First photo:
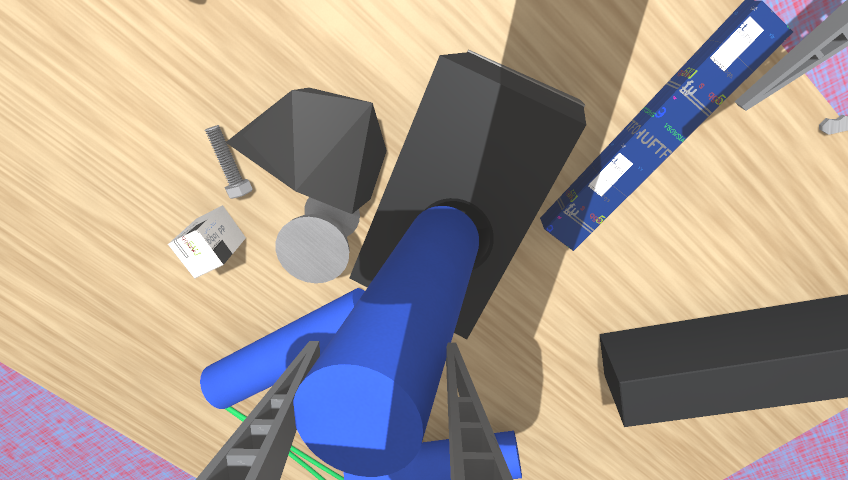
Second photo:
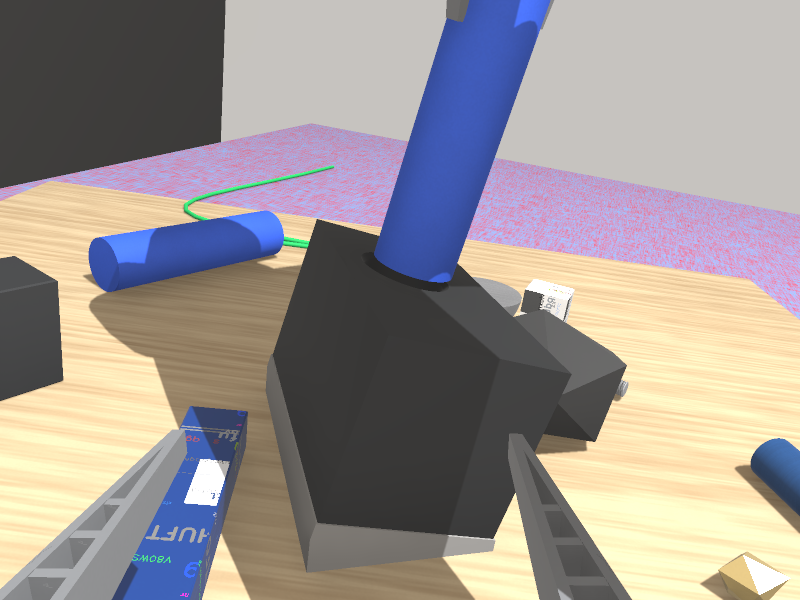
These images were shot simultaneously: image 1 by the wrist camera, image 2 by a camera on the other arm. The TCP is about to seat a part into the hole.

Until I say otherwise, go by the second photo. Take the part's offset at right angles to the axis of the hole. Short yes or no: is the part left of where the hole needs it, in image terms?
No

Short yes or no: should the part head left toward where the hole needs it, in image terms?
Yes

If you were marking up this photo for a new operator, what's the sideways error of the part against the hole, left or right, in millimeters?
Right, 1.9 mm

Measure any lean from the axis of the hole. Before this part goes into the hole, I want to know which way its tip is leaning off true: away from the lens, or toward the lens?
Away from the lens

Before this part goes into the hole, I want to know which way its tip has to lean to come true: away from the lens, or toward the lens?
Toward the lens

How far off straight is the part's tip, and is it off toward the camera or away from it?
2.5°, away from the camera

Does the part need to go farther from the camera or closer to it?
Closer to the camera, by 3.4 mm.

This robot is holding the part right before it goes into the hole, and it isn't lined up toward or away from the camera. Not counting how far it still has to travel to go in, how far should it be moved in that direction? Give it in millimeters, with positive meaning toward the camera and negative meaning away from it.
+3.4 mm

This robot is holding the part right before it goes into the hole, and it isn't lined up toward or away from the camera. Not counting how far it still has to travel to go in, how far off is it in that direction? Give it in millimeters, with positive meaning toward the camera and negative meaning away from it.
-3.4 mm

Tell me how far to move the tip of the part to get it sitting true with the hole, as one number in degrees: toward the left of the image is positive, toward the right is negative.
2.3°

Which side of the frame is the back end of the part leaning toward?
Left
